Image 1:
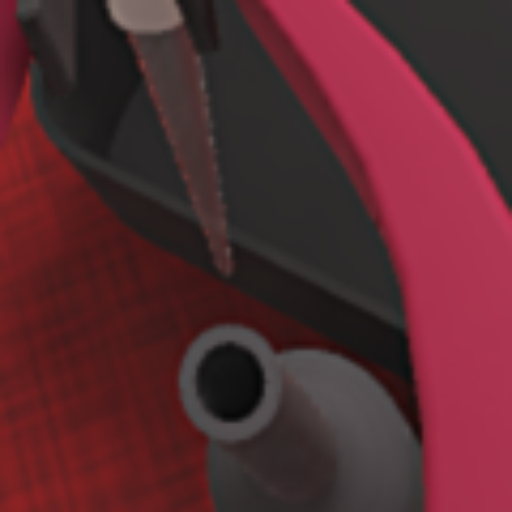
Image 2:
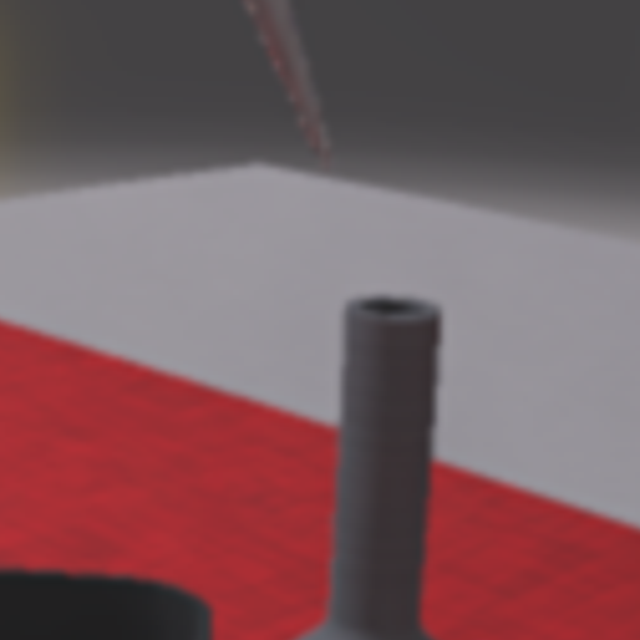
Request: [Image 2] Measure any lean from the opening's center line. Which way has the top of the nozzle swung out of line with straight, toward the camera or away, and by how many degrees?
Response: Toward the camera, 9°
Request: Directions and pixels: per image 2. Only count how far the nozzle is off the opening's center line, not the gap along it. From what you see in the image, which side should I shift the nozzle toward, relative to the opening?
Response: The right
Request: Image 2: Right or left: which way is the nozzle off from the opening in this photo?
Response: It's off to the left.
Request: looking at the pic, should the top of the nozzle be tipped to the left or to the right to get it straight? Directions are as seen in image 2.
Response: right
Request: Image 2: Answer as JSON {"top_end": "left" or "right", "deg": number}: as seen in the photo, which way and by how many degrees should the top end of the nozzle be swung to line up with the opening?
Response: {"top_end": "right", "deg": 20}
